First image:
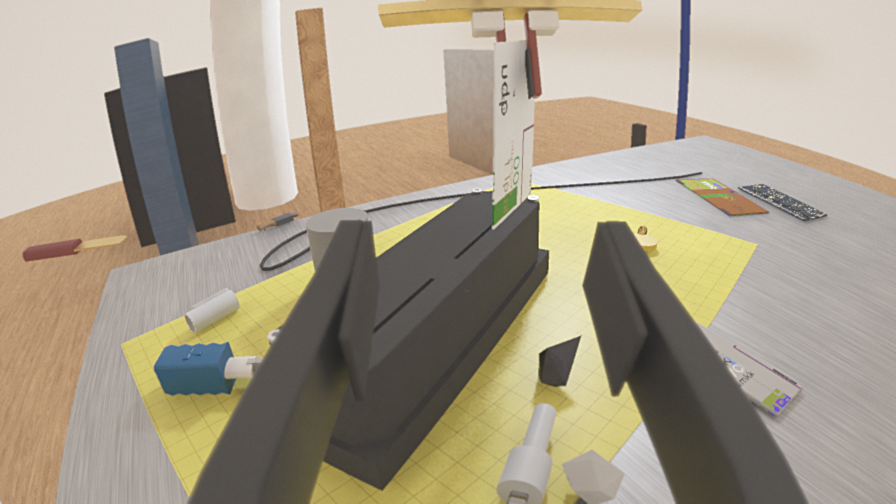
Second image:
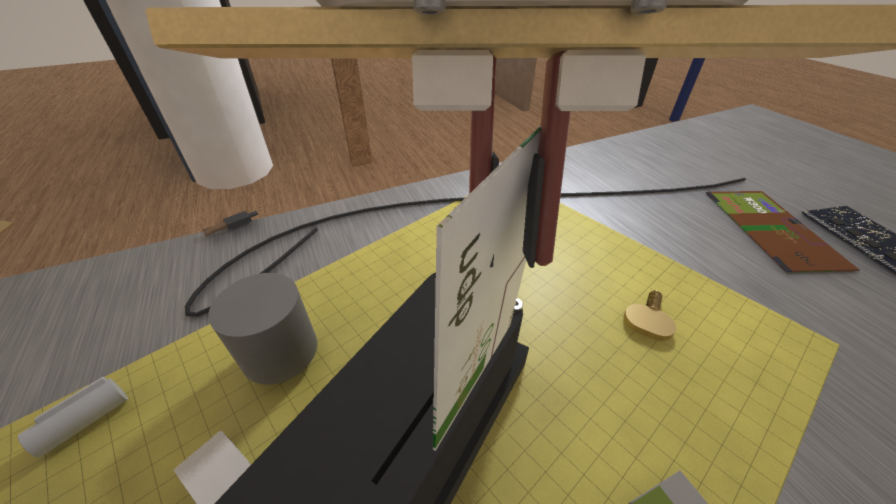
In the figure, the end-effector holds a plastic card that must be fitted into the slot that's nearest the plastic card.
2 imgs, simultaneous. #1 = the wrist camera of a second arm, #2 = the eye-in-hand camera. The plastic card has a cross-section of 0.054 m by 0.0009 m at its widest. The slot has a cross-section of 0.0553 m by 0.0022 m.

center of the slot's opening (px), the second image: (425, 408)
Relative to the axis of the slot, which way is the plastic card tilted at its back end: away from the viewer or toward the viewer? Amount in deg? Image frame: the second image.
toward, 1°
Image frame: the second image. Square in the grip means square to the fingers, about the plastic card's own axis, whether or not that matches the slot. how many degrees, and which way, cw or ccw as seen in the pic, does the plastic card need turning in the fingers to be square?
30° ccw
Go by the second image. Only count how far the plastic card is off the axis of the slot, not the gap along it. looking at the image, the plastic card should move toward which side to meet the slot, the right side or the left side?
the left side
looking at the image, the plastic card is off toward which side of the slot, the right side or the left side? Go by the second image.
the right side
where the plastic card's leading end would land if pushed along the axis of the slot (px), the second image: (475, 395)
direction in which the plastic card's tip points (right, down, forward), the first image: [0.02, 0.89, 0.46]
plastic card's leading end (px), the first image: (513, 210)
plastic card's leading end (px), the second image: (476, 379)
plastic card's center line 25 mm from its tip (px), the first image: (514, 163)
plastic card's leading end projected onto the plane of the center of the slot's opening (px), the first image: (513, 229)
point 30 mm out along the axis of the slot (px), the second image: (421, 362)
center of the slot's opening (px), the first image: (480, 236)
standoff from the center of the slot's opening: 11.2 mm
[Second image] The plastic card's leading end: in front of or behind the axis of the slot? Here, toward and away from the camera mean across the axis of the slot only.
behind
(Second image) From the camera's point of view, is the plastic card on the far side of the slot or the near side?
The far side
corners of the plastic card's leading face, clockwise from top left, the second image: (506, 327), (508, 328), (437, 447), (435, 445)
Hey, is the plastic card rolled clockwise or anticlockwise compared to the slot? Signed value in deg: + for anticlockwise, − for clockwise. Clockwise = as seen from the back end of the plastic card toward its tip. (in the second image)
1
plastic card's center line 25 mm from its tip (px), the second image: (483, 337)
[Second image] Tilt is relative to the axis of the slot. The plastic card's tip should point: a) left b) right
b
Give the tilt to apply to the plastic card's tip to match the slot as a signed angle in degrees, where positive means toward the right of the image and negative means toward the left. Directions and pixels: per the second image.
+2°
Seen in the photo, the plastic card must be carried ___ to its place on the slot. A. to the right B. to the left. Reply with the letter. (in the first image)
B
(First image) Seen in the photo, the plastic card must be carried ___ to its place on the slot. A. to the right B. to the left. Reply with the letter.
B
